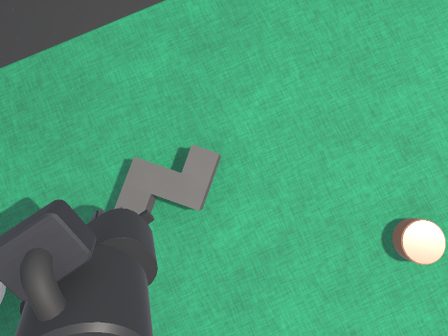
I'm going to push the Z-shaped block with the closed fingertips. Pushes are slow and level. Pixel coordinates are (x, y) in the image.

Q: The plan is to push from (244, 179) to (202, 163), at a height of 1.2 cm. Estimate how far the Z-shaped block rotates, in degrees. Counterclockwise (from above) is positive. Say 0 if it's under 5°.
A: 10

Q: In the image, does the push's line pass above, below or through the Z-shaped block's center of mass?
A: Above it

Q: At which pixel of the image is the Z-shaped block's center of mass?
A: (169, 183)

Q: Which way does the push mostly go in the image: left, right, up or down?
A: left
